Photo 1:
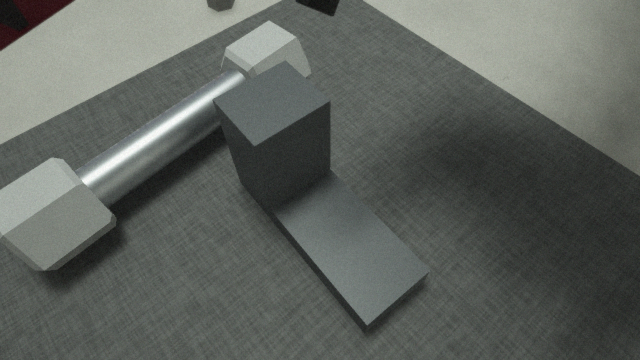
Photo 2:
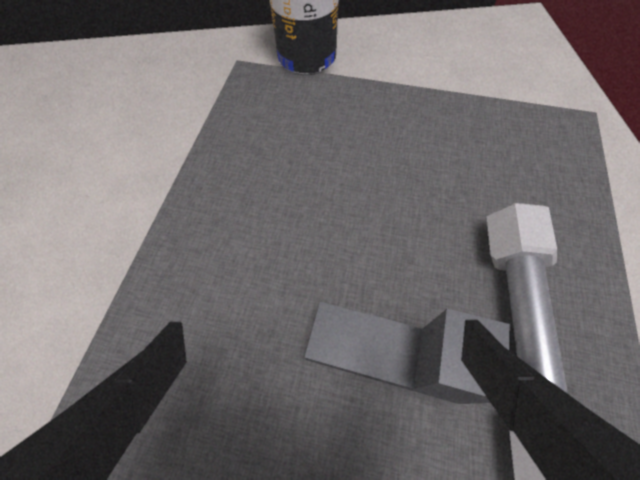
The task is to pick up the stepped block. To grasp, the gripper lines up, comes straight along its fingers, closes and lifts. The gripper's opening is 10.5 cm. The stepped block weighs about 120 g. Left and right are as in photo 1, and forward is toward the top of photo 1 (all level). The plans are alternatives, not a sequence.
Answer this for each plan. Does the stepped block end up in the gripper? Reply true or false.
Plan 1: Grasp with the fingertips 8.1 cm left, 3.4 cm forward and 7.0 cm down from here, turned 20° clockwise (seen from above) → true
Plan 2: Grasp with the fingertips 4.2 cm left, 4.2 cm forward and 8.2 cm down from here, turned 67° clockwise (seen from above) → false
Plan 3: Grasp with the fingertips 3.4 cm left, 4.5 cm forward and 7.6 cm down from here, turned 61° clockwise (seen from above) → false
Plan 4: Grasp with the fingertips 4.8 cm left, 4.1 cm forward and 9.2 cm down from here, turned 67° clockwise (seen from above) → false
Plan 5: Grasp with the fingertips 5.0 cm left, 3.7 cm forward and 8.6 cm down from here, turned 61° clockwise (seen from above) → false
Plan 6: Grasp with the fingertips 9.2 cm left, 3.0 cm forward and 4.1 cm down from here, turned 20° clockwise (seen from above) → false
